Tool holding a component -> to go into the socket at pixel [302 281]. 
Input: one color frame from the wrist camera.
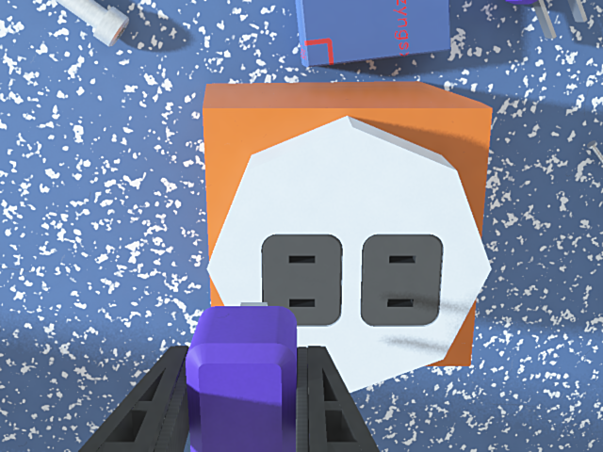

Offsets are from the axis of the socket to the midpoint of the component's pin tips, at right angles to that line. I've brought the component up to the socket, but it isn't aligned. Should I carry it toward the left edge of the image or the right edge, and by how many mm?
The right edge, 11.1 mm
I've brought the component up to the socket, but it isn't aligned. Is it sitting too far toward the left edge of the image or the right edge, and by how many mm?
The left edge, 11.1 mm
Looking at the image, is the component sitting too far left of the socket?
Yes
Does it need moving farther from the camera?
No.
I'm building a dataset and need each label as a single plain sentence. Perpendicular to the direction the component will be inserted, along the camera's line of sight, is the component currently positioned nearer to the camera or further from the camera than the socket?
It is positioned further from the camera.
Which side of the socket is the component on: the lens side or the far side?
the far side
